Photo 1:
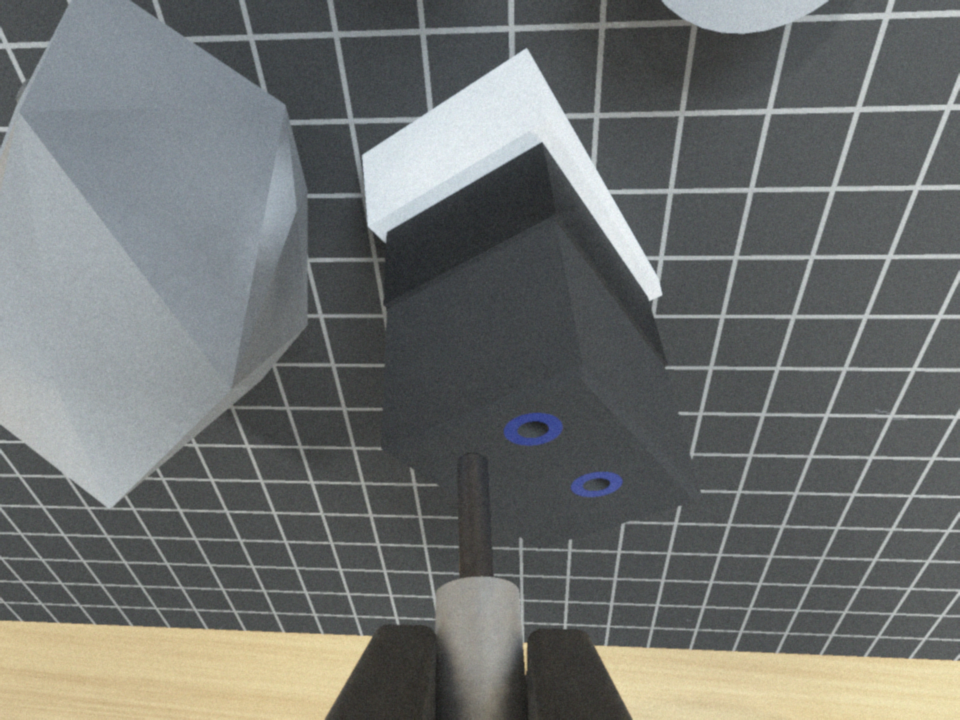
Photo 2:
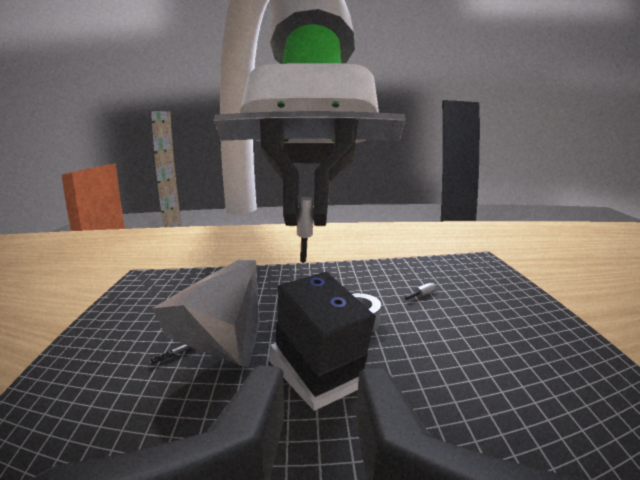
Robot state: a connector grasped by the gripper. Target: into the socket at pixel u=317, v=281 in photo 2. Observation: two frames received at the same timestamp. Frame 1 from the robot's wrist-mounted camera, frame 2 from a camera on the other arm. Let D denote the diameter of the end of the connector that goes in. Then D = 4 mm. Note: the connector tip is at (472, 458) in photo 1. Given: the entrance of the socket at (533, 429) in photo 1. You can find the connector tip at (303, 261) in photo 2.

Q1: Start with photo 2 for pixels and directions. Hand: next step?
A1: Tilt the connector's rear end 2 deg to the near side, pivoting on its tip. Shift the connector 9.4 mm right and 7.3 mm to the near side. Then guide it straight in.
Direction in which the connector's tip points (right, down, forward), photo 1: [-0.04, -0.75, 0.65]
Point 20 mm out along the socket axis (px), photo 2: (320, 252)
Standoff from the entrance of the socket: 8.6 mm
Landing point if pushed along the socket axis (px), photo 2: (302, 273)
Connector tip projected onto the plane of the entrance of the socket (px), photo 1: (469, 403)
